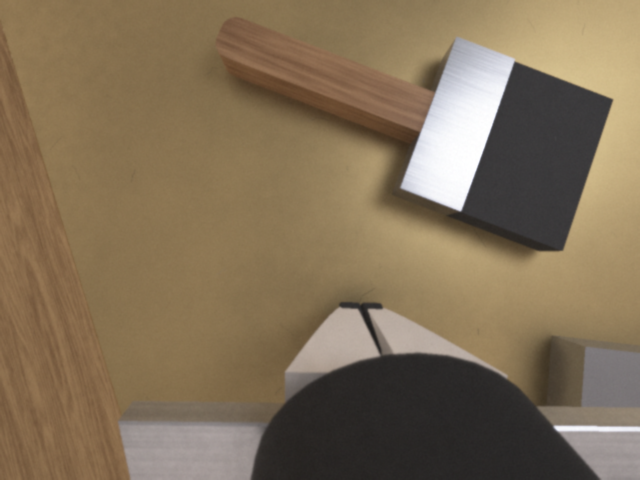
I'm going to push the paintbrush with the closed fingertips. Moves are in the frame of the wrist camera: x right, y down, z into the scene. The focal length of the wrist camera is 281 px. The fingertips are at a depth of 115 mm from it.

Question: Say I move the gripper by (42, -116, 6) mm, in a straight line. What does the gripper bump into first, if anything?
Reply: The paintbrush

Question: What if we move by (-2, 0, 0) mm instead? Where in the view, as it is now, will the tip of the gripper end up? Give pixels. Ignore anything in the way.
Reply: (353, 320)

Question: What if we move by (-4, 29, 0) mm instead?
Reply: (349, 390)

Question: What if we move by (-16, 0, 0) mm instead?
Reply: (320, 320)

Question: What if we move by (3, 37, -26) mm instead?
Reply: (380, 461)
